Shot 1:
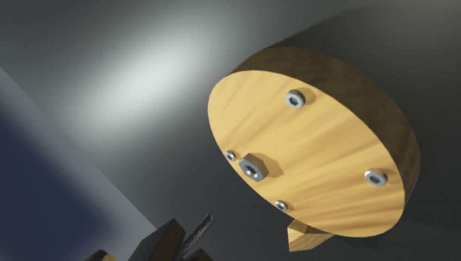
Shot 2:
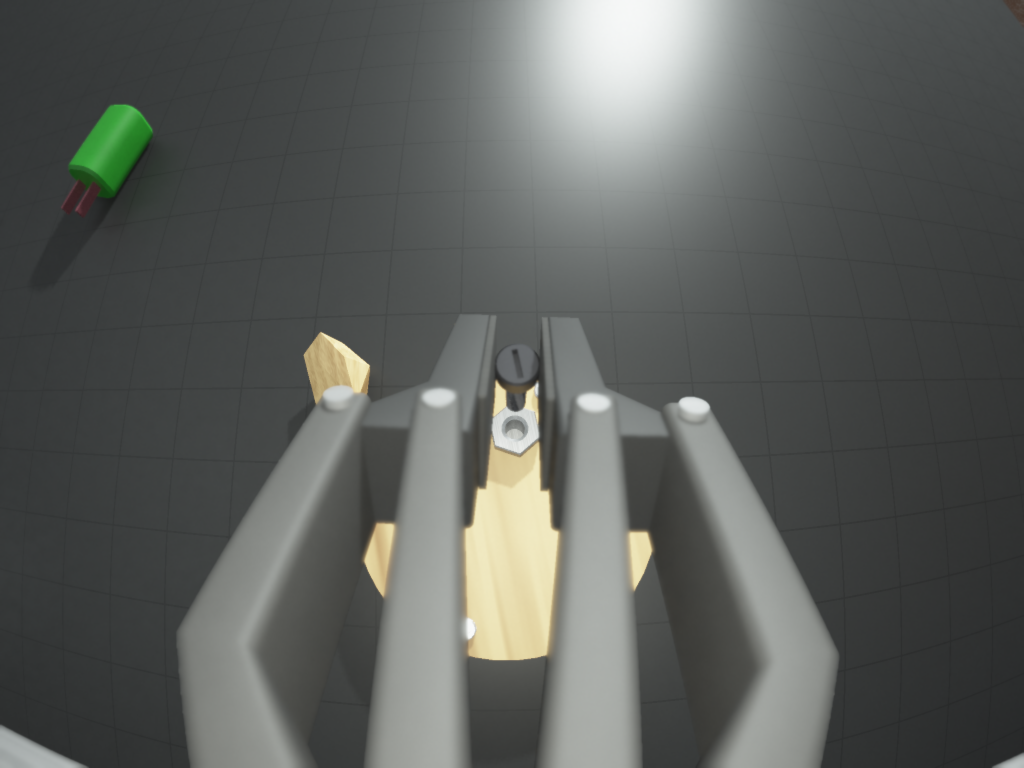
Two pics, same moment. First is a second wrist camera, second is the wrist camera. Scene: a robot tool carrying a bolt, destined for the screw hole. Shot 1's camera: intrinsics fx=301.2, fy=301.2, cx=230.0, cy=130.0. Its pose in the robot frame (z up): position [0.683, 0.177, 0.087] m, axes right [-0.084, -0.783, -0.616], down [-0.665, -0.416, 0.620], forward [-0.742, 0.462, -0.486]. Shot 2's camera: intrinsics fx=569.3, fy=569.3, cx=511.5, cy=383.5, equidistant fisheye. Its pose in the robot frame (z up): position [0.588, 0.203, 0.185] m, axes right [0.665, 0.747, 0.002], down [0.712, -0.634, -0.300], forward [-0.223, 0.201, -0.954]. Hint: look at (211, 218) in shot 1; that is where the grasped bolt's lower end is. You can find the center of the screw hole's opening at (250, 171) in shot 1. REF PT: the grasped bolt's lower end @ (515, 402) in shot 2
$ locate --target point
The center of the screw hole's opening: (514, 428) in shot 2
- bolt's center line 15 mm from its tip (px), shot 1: (186, 245)
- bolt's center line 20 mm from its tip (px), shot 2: (517, 371)
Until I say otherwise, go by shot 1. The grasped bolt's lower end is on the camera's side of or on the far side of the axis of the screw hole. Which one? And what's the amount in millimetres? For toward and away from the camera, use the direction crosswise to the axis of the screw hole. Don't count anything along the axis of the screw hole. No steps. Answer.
camera's side, 0.4 mm
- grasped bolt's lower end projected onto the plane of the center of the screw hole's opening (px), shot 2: (514, 430)
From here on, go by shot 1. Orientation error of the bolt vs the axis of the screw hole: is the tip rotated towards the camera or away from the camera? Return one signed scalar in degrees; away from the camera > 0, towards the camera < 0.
-3.1
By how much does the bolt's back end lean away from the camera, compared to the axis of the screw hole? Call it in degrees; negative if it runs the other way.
3.1
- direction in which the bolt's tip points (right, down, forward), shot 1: [0.65, -0.63, 0.44]
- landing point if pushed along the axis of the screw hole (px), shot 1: (250, 171)
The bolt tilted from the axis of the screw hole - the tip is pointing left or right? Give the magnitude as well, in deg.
right, 1.4 deg
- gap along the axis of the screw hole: 29.9 mm
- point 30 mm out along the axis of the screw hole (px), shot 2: (515, 400)
